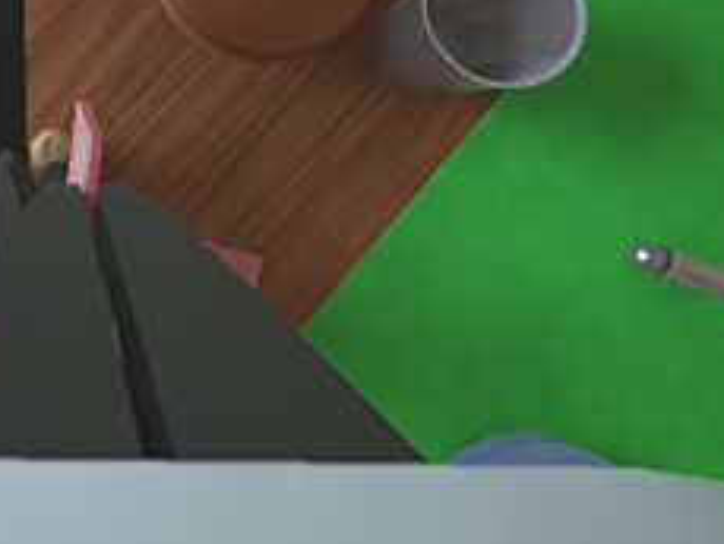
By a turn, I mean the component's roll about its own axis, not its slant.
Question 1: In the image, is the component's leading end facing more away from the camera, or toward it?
away
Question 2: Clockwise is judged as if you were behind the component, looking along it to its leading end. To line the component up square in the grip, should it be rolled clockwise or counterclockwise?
counterclockwise
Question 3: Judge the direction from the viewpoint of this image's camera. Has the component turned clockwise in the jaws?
yes
